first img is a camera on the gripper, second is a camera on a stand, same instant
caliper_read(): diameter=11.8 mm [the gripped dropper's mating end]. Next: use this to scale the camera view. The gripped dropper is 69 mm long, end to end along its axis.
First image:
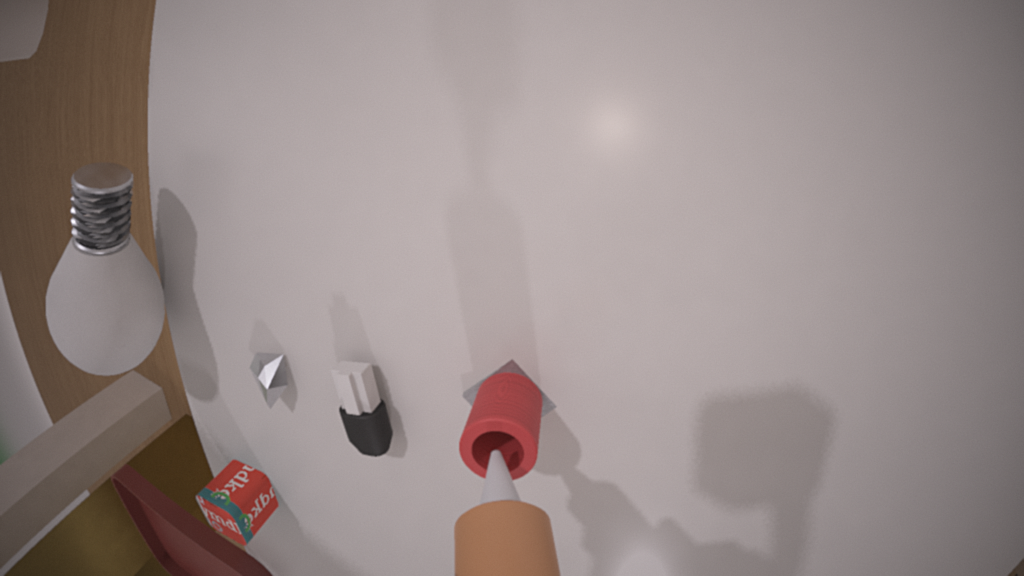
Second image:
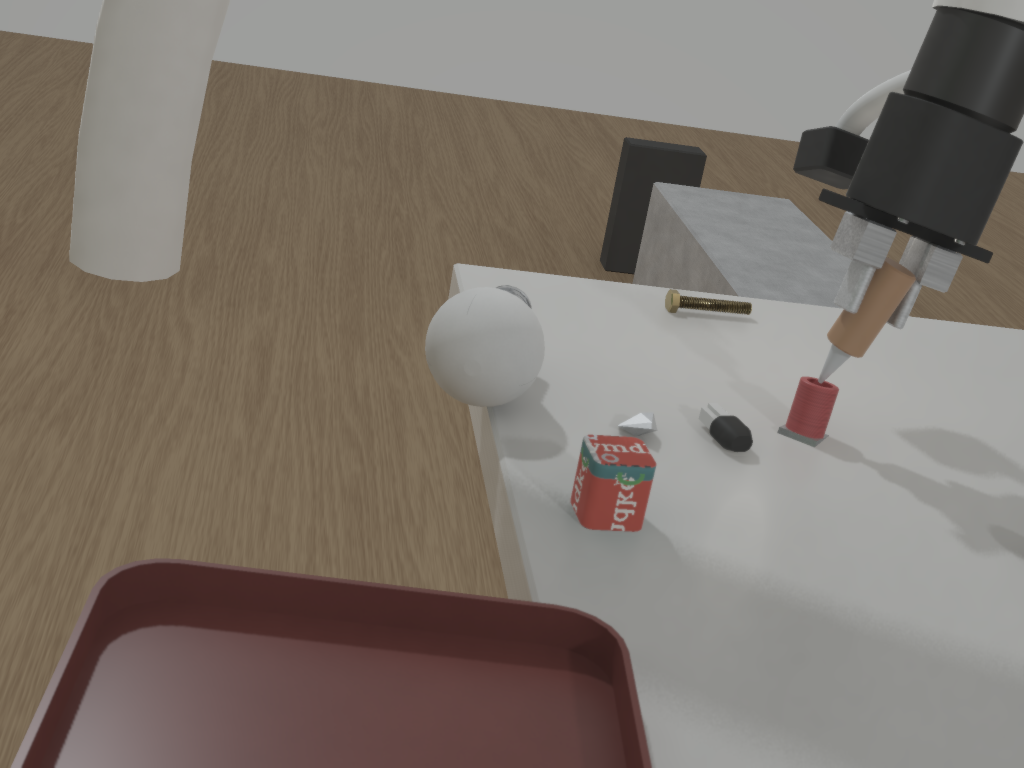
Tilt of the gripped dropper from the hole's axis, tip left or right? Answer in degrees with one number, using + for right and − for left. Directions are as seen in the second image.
-16
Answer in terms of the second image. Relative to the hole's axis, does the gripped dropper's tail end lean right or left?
right
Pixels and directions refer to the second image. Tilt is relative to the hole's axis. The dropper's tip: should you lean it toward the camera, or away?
toward
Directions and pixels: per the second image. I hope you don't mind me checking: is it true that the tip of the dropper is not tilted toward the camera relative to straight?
Yes
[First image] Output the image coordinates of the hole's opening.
(497, 452)
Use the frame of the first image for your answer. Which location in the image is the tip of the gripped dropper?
(496, 453)
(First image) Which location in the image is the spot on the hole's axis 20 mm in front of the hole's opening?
(484, 506)
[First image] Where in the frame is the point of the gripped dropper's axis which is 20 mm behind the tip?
(501, 519)
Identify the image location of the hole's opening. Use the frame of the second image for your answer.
(820, 383)
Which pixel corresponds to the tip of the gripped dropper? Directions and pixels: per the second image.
(819, 382)
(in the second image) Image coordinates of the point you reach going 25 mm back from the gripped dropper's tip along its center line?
(847, 341)
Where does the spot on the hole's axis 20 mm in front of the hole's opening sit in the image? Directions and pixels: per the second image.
(832, 345)
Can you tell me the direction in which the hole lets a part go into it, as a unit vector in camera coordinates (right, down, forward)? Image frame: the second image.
[-0.24, 0.93, 0.26]
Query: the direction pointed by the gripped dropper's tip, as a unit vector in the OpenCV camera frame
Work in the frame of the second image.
[-0.47, 0.81, 0.36]
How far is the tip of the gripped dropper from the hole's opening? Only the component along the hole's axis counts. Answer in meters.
0.0005 m
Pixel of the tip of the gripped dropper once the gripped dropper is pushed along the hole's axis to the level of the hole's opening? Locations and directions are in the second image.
(819, 382)
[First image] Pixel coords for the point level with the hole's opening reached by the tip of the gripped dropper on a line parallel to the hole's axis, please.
(496, 452)
